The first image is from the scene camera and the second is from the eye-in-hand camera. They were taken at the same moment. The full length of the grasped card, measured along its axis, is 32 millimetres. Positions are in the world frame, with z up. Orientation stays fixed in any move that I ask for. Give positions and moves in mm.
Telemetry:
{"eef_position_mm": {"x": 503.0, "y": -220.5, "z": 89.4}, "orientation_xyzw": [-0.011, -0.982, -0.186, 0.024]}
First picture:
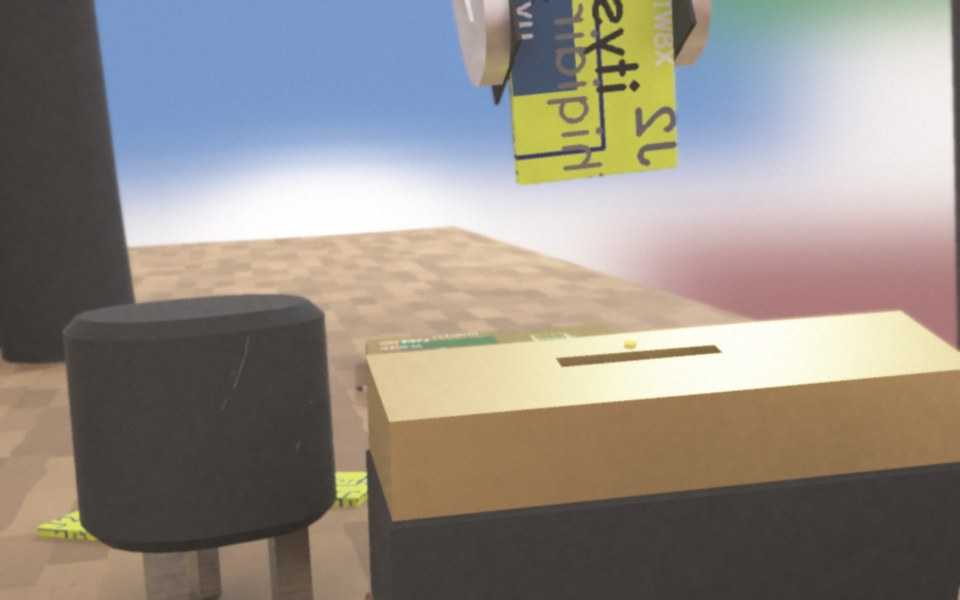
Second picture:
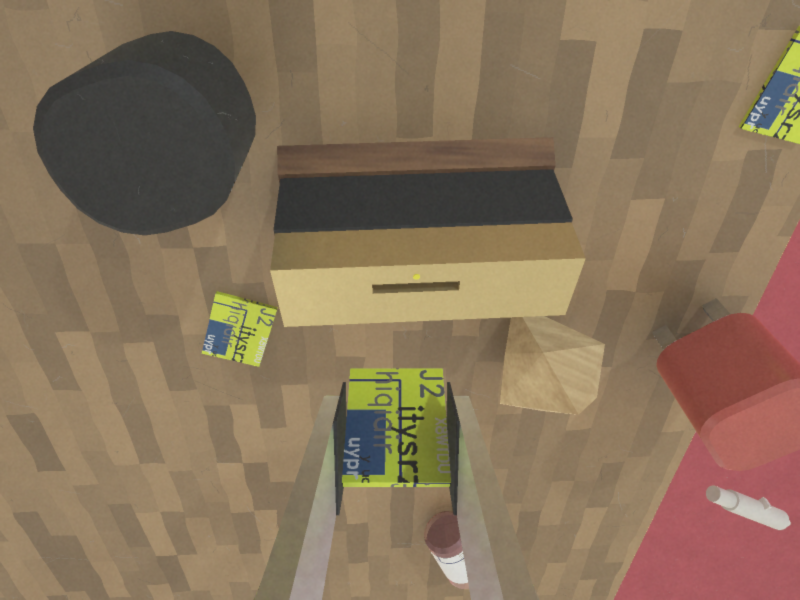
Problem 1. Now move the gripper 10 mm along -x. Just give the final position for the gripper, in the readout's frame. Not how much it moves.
{"x": 493.0, "y": -220.5, "z": 89.4}
